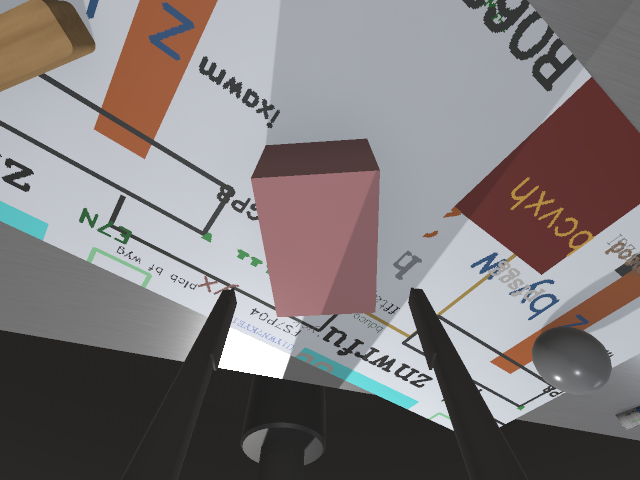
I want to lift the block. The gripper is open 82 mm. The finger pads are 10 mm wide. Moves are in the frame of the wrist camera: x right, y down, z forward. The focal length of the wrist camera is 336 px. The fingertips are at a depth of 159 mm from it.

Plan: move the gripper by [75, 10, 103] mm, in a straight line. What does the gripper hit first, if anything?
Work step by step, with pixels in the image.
Path of the gripper's tip: [322, 295] to [418, 286]
Height above the table: 78 mm to -3 mm
After 45 mm, a finger hits the block at [296, 297].
Answer: The block
